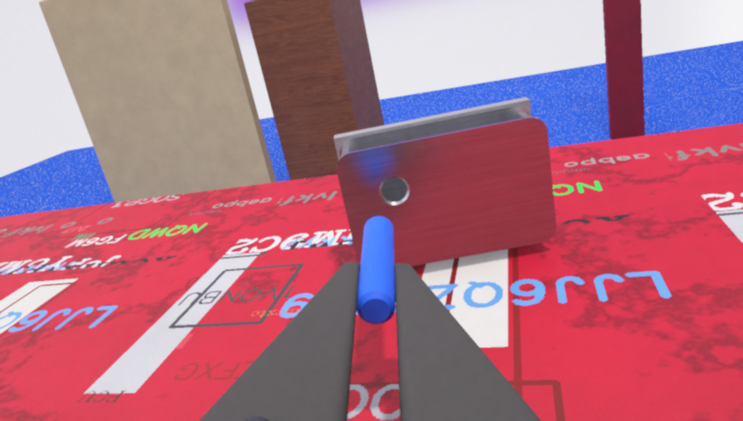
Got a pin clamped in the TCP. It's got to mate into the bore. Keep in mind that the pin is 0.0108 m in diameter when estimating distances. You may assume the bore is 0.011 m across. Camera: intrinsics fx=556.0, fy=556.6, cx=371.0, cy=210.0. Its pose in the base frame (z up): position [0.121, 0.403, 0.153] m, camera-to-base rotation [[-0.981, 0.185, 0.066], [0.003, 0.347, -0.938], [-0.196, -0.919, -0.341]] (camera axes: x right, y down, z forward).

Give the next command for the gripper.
Tilt the pin's tail end 2° nearer to the camera, pivoting on its leading end. Move the pin 7.3 mm to the right and 2.6 mm nearer to the camera. Then push it straight in.
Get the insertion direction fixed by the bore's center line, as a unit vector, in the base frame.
[0.00, -1.00, 0.00]
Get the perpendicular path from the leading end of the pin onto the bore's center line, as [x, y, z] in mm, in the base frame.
[-7.5, 0.0, 1.8]
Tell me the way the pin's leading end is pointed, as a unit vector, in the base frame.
[-0.04, -1.00, 0.04]
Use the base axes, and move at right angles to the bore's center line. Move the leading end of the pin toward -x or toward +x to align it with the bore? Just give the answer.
-x
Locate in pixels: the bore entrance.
(394, 190)
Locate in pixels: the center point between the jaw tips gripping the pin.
(377, 268)
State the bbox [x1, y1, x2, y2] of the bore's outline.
[381, 178, 407, 202]
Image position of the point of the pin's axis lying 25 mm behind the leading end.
(377, 260)
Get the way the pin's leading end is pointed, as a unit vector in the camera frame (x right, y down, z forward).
[0.03, -0.39, 0.92]
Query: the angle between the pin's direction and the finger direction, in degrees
3
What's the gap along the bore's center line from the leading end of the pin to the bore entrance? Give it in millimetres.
33.9 mm
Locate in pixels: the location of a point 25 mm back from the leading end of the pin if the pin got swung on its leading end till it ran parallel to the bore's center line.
(380, 257)
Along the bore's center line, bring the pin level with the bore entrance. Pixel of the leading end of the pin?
(377, 197)
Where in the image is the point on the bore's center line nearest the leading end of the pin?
(398, 219)
